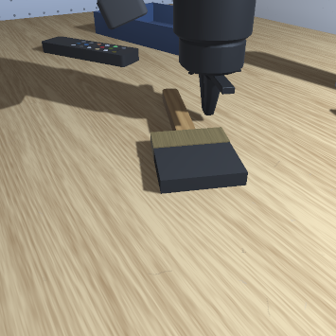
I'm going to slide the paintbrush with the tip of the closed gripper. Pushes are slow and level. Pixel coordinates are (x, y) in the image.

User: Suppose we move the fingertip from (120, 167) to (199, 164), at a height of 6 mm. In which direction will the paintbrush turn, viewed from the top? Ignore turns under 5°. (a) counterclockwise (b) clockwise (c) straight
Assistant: a
